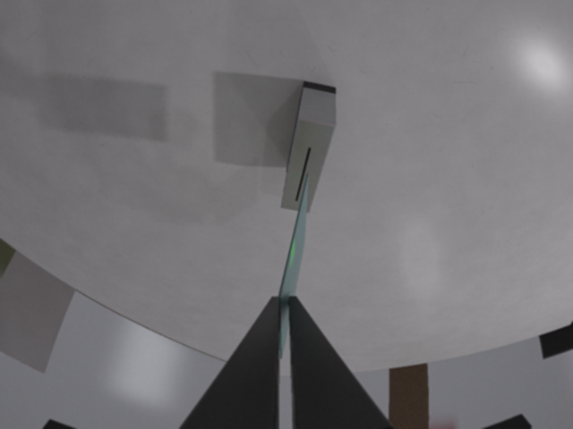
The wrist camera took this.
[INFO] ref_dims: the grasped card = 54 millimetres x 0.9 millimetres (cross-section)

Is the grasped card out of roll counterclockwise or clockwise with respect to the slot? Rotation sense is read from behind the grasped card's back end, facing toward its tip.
counterclockwise
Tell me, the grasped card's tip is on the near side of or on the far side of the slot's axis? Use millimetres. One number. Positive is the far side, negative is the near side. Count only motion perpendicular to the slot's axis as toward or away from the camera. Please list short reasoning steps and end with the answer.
Tip at (305, 210), slot at (302, 176)
Gap along the axis ≈ 40.4 mm
Pushed straight in, it lands at (309, 168)
Its miss has a component of 9.3 px to the near side
Scale that way ≈ 1.02 px/mm
Offset = 9.3 / 1.02 = 9.1 mm
Final answer: -9.1
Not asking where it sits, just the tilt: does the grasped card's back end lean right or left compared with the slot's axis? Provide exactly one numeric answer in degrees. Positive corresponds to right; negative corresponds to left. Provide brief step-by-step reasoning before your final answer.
Tip at (305, 210)
50 mm back along its center line: (293, 271)
If it were straight, that would be at (298, 282)
The difference has a component of 6.5 px left
At about 1.96 px/mm, that's 6.5 / 1.96 = 3.3 mm
Its back end leans asin(3.3 / 50) = 4° that way, so its tip points right
Final answer: -4
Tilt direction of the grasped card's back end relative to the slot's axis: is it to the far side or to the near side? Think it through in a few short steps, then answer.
If it were straight, the grasped card would be seen about 49° from end-on
It's seen about 38° from end-on
Its back end leans 49 - 38 = 11° to the near side, so its tip points to the far side
Final answer: near side
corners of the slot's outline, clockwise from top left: (308, 147), (311, 148), (297, 201), (295, 200)
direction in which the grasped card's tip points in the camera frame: [0.17, -0.61, 0.77]
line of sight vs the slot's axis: 43°
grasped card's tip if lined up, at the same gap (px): (297, 219)
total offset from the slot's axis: 10.2 mm
